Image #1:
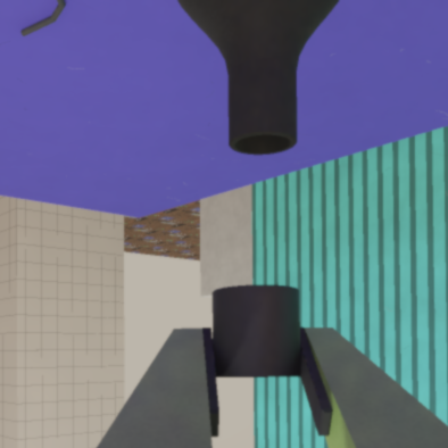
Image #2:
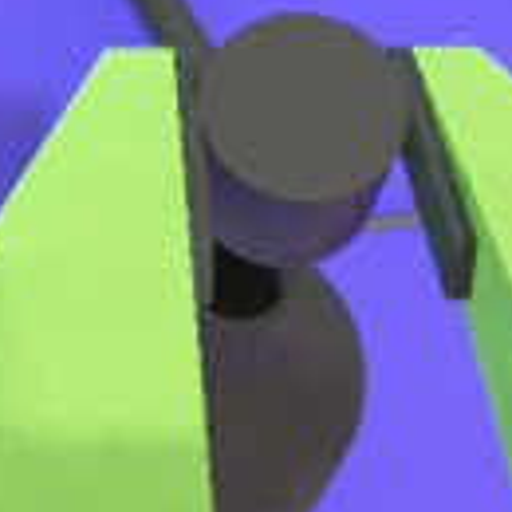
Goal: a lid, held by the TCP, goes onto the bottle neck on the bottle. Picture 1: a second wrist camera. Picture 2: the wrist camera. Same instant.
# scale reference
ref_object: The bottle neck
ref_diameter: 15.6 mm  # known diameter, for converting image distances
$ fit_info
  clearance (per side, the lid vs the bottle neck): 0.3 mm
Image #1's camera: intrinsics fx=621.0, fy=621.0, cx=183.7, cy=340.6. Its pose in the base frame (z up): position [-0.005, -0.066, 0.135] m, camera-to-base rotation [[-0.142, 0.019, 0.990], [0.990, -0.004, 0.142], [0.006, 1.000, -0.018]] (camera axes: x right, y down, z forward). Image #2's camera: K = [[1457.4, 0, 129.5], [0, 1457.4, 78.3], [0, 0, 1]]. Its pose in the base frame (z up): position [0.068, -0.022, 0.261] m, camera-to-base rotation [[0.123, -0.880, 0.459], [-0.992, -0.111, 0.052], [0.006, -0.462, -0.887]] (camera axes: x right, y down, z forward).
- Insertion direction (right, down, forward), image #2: [-0.01, 0.46, 0.89]
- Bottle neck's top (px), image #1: [262, 144]

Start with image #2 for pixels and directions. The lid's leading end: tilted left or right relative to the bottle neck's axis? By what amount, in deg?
1 degree left
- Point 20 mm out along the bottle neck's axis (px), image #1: [263, 231]
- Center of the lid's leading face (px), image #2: [282, 179]
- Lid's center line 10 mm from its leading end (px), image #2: [293, 142]
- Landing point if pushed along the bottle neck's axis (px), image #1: [254, 141]
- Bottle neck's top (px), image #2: [237, 271]
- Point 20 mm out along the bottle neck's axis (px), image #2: [249, 210]

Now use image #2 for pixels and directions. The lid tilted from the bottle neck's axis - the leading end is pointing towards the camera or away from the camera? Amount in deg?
2 degrees away
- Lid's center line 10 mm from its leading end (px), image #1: [255, 335]
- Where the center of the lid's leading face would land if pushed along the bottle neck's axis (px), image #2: [256, 287]

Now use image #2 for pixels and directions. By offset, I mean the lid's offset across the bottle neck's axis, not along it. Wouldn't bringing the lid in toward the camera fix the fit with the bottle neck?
No

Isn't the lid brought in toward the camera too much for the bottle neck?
Yes
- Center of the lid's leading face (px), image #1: [255, 290]
